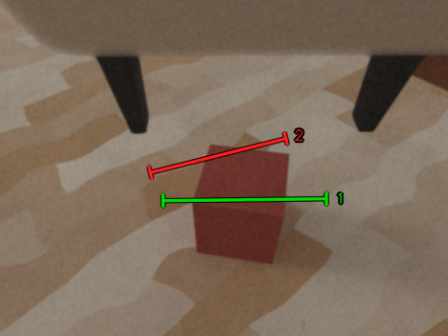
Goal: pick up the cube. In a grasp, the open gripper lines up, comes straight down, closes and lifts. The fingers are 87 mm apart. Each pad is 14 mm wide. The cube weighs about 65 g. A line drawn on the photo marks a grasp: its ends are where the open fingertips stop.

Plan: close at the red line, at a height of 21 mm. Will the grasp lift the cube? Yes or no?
No
